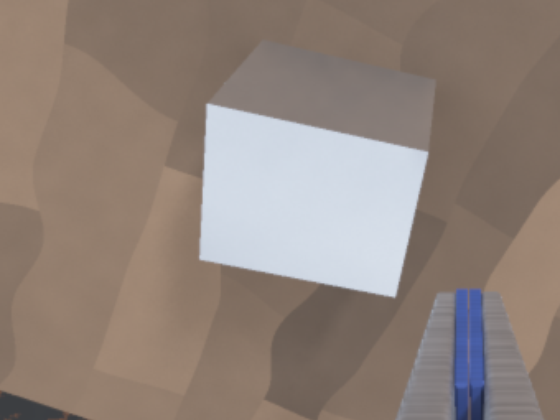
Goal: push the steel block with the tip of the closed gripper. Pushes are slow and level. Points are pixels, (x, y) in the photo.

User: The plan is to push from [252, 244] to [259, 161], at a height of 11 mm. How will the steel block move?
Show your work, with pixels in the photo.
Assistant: In the photo, it goes mostly up.
The center of mass is at [326, 163]. Projected to the push's height, it's at [334, 141].
The push's line passes left of the center of mass.
Pushing up, left of the center of mass, turns it clockwise.
Answer: It slides, and turns clockwise by about 25° (seen from above).
